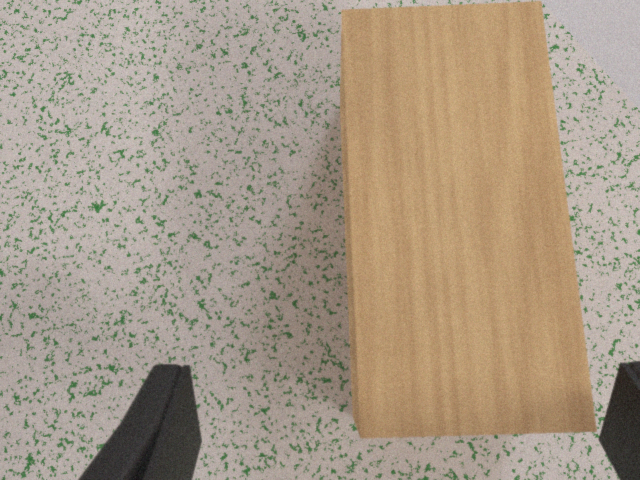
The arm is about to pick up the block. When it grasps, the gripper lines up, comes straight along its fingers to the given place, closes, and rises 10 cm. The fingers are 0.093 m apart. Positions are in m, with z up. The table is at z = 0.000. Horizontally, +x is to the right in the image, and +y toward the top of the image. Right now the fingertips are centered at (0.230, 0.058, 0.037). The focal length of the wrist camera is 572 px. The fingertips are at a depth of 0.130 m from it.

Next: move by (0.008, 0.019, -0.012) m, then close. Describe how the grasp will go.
It's held firmly, and lifts cleanly.
